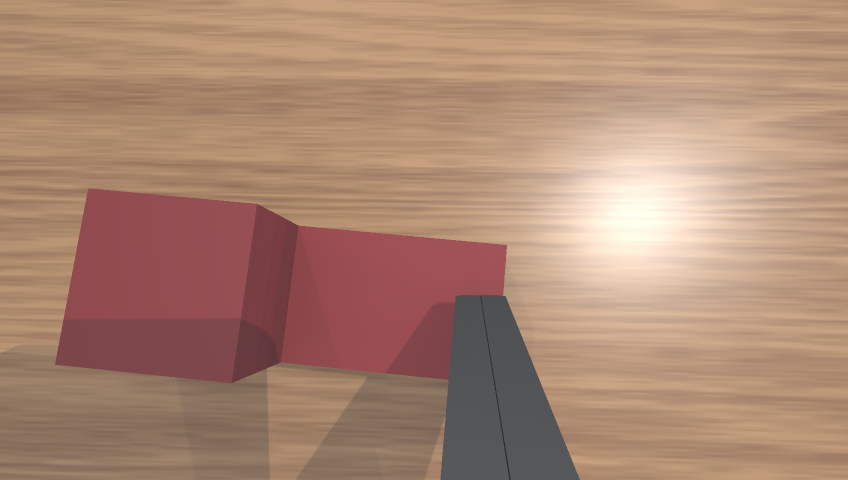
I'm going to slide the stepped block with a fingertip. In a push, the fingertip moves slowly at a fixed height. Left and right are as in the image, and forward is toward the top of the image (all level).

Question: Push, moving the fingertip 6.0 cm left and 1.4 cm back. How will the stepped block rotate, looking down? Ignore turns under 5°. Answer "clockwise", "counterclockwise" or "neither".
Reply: clockwise
